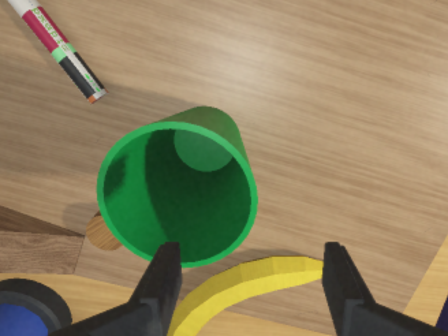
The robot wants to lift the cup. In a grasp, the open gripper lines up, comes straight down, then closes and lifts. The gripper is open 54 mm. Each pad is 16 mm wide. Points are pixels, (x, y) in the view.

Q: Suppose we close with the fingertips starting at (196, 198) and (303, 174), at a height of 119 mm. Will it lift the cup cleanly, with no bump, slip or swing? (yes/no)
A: no
